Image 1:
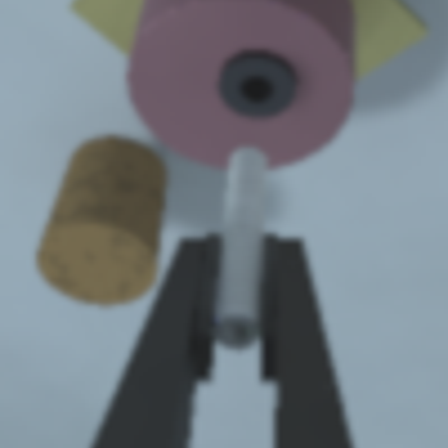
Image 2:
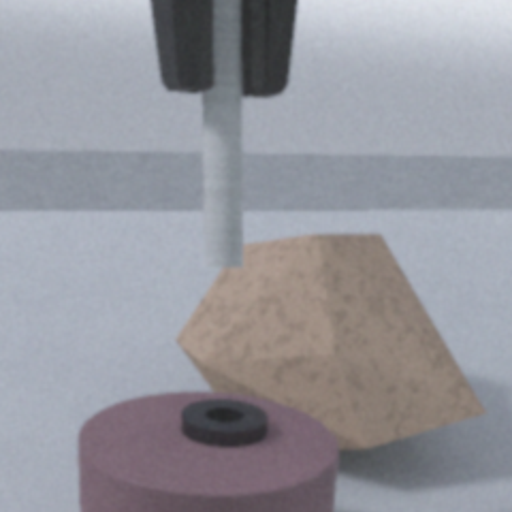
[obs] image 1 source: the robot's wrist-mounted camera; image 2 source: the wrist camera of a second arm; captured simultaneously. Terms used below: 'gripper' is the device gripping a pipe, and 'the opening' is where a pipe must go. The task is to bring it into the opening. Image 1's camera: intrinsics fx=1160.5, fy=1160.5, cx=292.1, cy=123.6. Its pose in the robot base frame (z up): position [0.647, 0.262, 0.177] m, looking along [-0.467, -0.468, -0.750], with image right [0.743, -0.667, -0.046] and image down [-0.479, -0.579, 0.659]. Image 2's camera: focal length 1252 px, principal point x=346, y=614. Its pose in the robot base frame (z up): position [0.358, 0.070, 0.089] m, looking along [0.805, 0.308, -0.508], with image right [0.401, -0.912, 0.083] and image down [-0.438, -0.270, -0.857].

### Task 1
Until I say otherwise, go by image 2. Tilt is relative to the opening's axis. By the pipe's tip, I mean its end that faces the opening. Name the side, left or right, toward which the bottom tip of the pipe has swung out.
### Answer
right
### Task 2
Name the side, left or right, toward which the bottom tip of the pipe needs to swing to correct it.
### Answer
left
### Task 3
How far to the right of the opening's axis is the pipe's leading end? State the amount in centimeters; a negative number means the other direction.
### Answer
-0.10
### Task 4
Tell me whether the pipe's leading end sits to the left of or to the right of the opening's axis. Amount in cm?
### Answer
Left, 0.10 cm
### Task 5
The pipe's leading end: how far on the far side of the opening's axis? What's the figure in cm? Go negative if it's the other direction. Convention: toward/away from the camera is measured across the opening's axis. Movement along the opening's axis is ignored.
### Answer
0.36
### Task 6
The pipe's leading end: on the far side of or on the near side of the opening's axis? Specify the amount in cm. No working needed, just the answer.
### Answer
Far side, 0.36 cm
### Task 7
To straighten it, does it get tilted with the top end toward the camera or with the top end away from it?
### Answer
Top toward
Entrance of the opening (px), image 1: x=257, y=89
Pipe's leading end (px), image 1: x=248, y=163
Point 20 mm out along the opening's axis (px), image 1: x=249, y=160
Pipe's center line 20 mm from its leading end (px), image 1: x=244, y=223
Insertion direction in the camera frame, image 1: [0.05, -0.66, 0.75]
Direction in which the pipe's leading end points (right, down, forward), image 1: [0.00, -0.44, 0.90]
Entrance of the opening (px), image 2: x=224, y=414
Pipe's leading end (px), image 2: x=223, y=267
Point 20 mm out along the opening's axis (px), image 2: x=228, y=302
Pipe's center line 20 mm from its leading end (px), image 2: x=222, y=139
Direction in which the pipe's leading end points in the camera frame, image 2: [-0.01, 0.96, 0.28]
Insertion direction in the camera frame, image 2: [-0.08, 0.86, 0.51]
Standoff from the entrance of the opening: 2.48 cm
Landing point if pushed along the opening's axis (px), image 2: x=219, y=406
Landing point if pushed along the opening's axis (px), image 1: x=258, y=74
